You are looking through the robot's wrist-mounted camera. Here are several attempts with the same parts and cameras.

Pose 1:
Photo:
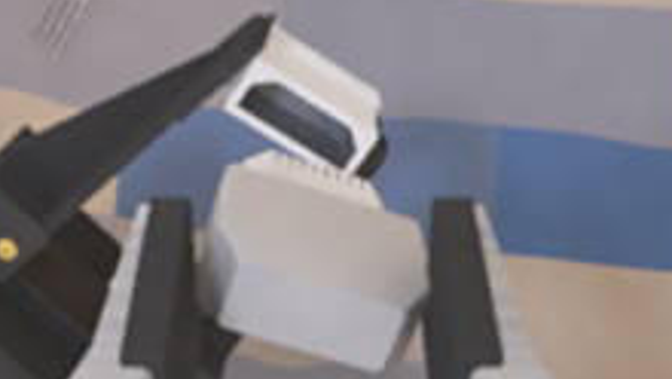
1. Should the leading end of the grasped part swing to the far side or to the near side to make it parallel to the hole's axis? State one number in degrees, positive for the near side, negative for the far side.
0

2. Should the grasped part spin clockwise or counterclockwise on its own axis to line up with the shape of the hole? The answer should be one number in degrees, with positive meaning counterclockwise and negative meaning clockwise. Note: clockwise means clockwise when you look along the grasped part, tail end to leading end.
-14

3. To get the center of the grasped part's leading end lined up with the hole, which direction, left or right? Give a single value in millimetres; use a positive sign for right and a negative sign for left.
-1.8
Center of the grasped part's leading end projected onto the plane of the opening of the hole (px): (311, 127)

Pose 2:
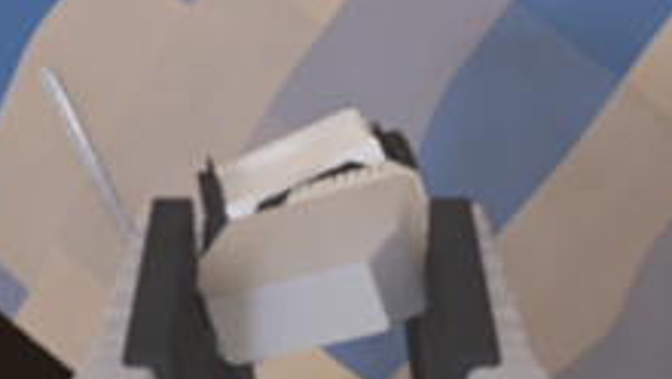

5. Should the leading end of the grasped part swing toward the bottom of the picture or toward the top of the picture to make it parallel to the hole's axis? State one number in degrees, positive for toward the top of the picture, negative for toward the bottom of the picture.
-8

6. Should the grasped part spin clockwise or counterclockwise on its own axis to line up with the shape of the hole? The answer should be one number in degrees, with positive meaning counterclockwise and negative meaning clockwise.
4

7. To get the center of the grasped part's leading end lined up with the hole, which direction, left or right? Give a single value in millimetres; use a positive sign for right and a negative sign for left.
-4.8
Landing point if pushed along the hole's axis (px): (345, 190)

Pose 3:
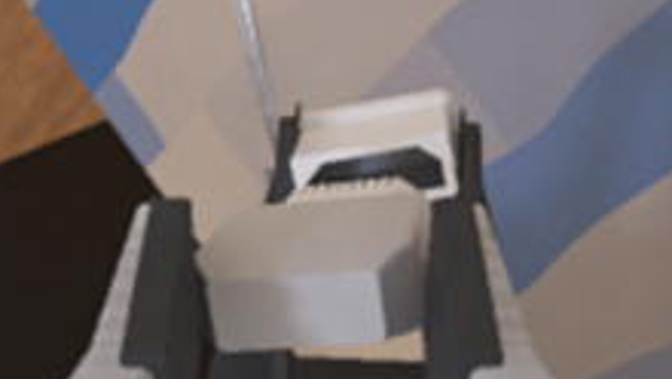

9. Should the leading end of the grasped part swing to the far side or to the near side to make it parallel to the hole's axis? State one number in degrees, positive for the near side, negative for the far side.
1

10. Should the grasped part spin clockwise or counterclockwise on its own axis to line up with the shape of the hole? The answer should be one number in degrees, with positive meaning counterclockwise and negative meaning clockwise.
3

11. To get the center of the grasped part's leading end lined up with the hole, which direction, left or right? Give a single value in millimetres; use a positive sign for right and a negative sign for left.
2.8
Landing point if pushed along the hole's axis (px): (356, 179)
